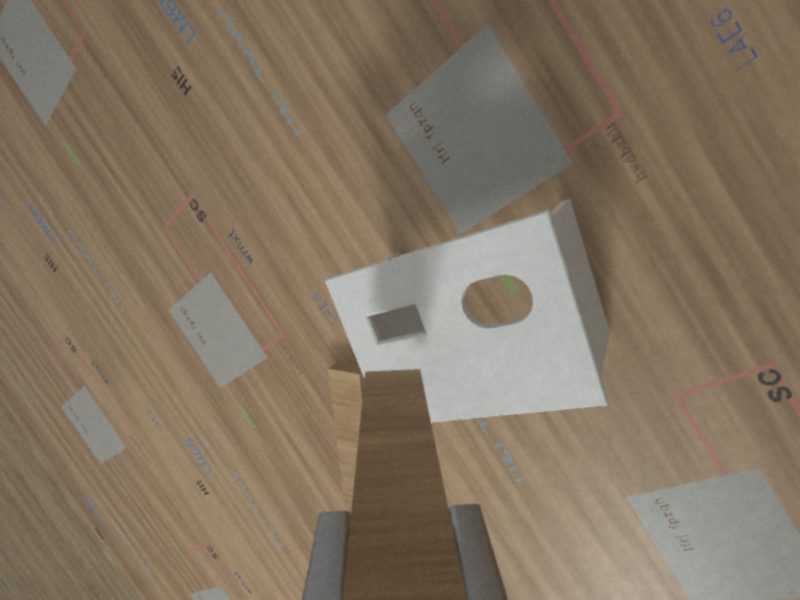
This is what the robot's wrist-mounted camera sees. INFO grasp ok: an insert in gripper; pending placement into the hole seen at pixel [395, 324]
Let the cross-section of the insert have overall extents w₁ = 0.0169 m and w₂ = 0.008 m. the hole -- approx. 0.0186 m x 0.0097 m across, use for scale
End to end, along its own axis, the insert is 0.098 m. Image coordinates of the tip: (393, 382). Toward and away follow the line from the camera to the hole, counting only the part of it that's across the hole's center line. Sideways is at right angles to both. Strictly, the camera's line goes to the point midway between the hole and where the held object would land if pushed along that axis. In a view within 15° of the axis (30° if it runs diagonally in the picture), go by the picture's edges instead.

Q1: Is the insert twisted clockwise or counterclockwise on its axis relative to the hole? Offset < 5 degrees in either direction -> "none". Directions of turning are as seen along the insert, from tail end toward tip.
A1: clockwise
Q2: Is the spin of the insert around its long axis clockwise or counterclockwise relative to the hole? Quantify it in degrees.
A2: clockwise, 19 degrees
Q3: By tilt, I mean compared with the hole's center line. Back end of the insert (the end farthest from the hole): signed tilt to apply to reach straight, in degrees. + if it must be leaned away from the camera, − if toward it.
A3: 25°
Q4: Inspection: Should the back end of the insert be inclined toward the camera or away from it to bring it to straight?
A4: The back end should be inclined 25° away from the camera.
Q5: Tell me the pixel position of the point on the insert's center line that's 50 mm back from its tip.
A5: (397, 474)
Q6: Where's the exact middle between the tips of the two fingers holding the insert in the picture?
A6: (400, 521)
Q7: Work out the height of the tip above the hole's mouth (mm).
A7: 11.7 mm
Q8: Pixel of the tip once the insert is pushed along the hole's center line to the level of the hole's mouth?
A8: (409, 365)
